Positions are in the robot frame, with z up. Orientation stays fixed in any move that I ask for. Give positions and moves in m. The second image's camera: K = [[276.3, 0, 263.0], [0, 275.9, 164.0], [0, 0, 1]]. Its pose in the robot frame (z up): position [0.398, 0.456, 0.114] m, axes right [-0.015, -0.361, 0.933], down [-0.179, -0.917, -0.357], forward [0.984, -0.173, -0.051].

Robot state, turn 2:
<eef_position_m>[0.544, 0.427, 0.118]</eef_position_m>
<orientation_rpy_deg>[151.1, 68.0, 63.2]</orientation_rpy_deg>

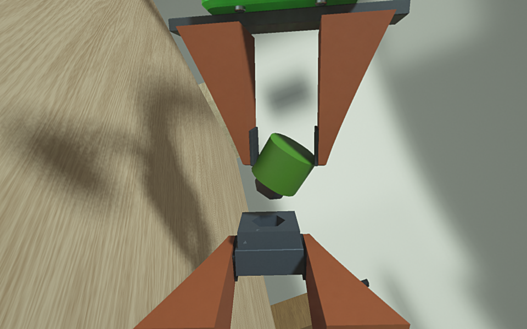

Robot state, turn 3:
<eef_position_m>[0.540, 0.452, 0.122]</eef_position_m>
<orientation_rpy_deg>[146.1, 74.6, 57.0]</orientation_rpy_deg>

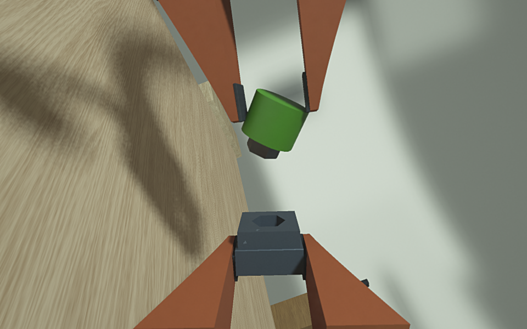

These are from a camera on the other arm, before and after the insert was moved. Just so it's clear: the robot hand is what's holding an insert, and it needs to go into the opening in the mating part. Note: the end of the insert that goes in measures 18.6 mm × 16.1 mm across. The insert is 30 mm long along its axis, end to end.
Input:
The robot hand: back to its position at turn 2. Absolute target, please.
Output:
[0.544, 0.427, 0.118]
